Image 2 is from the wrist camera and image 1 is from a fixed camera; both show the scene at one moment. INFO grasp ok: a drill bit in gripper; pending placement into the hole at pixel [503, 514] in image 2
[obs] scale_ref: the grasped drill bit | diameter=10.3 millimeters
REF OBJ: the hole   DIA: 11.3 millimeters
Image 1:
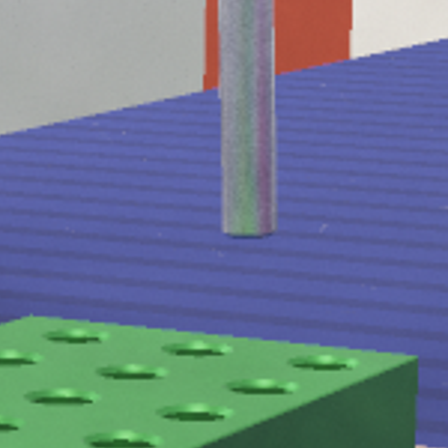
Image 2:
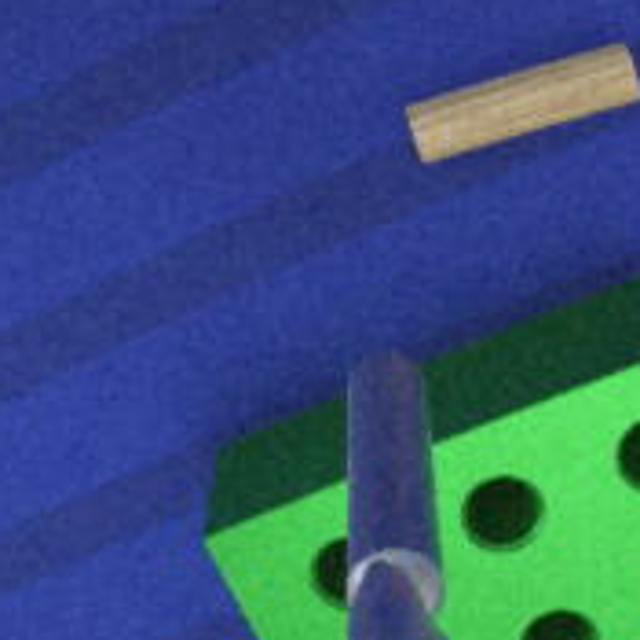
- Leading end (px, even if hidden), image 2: (386, 383)
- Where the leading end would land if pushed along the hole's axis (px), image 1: (248, 319)
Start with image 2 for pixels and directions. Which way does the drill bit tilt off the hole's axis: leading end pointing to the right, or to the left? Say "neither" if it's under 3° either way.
neither
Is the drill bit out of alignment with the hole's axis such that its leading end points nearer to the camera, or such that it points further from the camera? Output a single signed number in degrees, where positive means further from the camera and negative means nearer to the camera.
-3.3
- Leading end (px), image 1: (250, 235)
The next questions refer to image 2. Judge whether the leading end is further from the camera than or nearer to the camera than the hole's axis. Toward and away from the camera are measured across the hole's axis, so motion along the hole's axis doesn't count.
Nearer
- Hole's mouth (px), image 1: (196, 349)
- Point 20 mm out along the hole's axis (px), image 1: (199, 240)
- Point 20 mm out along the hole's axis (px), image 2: (516, 578)
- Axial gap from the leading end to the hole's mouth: 1.62 cm
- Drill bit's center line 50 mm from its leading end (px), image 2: (396, 585)
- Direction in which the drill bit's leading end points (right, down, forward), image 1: [0.05, 0.95, 0.30]
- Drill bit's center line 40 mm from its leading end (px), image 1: (246, 23)
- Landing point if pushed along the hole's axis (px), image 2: (384, 342)
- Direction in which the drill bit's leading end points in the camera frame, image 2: [0.00, -0.59, 0.81]
